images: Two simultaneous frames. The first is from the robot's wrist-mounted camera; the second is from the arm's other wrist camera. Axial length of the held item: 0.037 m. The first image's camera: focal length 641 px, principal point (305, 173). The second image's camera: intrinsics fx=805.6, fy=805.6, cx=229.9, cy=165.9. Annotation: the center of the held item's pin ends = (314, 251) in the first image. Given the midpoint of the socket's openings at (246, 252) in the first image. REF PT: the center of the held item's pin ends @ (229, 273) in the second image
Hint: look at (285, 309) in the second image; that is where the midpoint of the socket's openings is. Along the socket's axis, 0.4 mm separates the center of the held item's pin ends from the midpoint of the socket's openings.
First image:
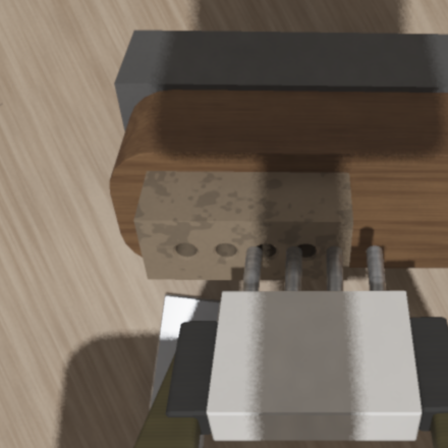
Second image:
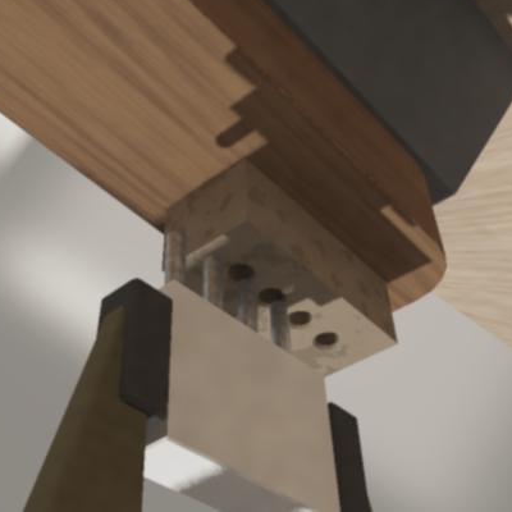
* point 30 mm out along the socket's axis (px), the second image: (298, 479)
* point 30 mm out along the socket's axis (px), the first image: (235, 389)
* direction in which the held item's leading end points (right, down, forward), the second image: [-0.02, -0.68, 0.73]

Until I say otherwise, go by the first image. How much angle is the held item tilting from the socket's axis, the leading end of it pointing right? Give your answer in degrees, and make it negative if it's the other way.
1

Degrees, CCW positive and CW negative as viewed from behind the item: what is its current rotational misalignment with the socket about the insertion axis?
2°
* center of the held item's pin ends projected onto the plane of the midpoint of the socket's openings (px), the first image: (314, 249)
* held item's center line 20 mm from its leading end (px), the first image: (314, 337)

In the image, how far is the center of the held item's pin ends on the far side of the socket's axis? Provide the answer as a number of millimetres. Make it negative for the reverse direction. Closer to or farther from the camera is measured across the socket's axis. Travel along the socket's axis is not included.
-1
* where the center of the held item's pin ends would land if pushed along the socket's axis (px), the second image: (229, 271)
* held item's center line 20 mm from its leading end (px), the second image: (232, 382)
